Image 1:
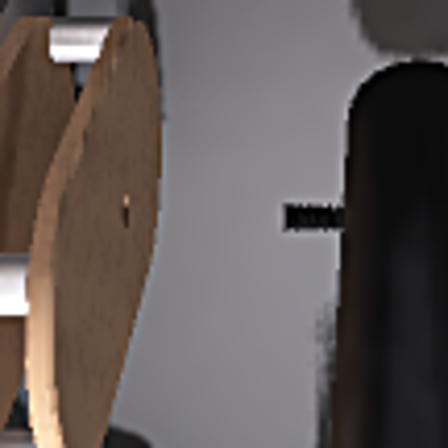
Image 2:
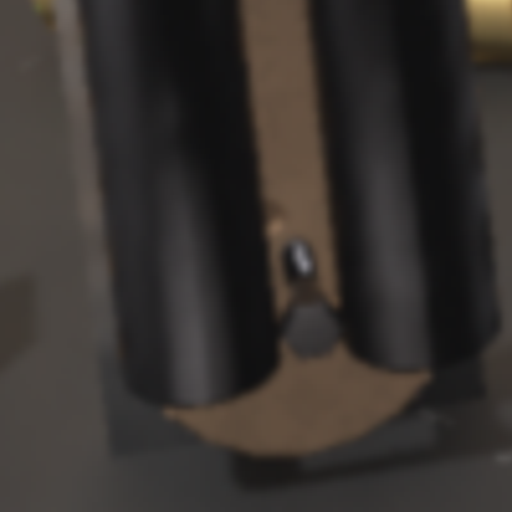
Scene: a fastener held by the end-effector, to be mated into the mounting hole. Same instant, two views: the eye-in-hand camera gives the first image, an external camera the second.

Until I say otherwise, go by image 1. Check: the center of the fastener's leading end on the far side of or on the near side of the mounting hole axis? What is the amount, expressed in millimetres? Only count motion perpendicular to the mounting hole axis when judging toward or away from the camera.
3.5 mm to the near side
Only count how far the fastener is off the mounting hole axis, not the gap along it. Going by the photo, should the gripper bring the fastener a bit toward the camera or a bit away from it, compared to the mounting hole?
A bit away from the camera, 3.5 mm.
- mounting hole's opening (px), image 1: (126, 212)
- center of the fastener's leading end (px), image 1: (284, 217)
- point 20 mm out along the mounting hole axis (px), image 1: (323, 213)
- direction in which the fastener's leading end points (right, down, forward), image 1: [-1.00, -0.02, 0.00]
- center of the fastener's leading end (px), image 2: (296, 253)
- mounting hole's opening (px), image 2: (266, 216)
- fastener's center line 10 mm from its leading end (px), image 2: (305, 299)
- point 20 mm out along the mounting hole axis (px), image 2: (285, 307)
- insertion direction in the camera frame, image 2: [-0.19, -0.22, 0.96]
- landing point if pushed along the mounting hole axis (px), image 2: (280, 180)
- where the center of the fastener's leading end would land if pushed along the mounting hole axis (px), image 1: (119, 216)
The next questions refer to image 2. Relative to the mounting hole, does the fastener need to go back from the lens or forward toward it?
Back from the lens, 3.0 mm.
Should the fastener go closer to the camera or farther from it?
Farther
